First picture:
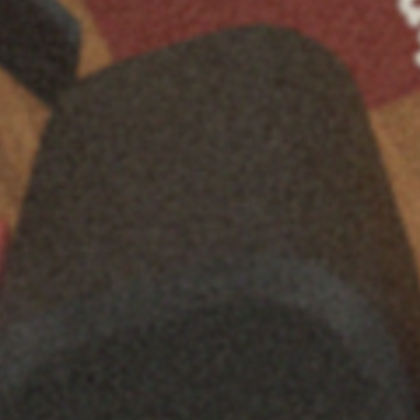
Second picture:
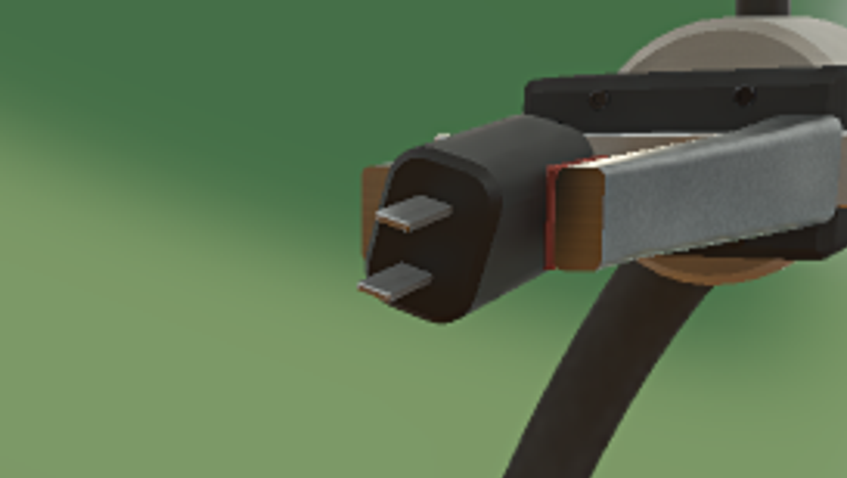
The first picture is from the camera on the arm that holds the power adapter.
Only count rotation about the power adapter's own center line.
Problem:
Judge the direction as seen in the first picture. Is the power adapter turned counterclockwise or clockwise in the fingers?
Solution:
counterclockwise

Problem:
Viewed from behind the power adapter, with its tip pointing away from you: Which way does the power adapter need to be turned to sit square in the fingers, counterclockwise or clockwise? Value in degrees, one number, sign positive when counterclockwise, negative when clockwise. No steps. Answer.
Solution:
-18
